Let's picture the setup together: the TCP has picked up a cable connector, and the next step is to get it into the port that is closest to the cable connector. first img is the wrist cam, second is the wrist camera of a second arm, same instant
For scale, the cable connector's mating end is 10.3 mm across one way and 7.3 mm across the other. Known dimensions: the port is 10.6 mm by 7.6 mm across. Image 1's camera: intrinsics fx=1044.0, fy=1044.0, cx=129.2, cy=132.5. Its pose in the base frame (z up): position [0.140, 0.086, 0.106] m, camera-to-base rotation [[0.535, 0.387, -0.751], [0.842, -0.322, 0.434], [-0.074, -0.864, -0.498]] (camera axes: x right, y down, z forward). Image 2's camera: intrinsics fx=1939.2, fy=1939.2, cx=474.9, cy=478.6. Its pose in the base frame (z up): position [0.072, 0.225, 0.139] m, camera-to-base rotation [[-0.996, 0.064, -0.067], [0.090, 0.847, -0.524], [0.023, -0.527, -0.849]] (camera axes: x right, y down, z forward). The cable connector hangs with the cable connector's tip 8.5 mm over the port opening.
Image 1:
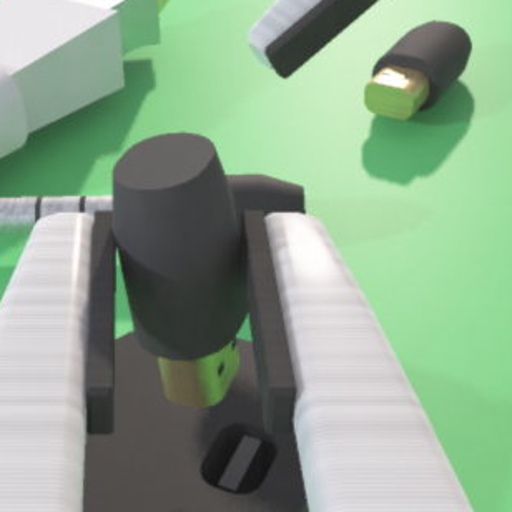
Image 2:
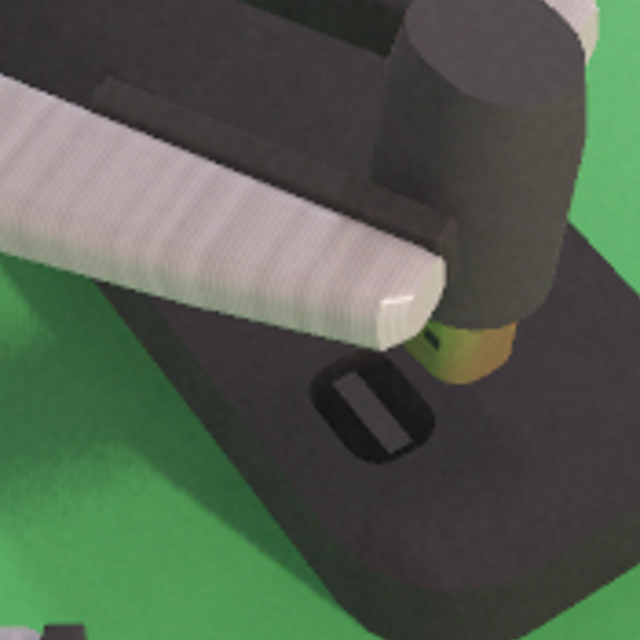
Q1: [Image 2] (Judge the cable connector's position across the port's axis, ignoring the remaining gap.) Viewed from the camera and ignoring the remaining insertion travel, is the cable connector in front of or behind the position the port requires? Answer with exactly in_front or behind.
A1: behind
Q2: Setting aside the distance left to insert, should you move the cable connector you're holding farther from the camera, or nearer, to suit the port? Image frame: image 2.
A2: Nearer
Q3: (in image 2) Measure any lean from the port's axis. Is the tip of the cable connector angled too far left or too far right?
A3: Too far left
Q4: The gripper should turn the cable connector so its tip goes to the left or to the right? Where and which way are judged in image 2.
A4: So the tip goes to the right.
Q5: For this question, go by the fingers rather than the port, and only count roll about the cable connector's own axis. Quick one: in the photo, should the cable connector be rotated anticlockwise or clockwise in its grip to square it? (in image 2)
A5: It should be rotated anticlockwise in its grip.
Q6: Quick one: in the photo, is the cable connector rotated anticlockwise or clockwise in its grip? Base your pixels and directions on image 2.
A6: It's rotated clockwise in its grip.
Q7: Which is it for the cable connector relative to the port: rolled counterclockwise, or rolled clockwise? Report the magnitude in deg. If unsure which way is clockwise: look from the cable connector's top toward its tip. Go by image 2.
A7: Counterclockwise, 4°
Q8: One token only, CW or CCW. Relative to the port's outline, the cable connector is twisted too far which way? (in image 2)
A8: CCW
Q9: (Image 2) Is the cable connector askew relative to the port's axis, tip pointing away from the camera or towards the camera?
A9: Towards
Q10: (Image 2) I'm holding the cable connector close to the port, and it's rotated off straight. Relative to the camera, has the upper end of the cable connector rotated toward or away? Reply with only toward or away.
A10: away
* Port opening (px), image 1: (240, 457)
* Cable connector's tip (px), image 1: (203, 378)
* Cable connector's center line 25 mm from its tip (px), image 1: (170, 196)
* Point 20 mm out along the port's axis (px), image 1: (236, 326)
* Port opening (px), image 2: (371, 406)
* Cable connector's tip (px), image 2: (445, 331)
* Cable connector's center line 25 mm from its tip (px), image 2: (486, 90)
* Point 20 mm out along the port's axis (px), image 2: (365, 248)
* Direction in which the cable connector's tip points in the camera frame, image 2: [-0.12, 0.57, 0.81]
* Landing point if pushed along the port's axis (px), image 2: (444, 394)
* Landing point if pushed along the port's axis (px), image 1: (205, 430)
